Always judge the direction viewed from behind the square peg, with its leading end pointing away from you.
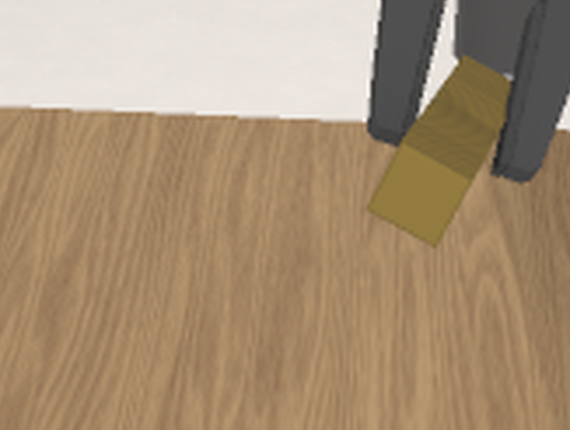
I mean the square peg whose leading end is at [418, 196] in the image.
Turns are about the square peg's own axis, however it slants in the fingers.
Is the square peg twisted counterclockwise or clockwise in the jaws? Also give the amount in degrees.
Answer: counterclockwise, 9°
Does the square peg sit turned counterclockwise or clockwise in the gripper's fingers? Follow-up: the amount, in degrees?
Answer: counterclockwise, 9°
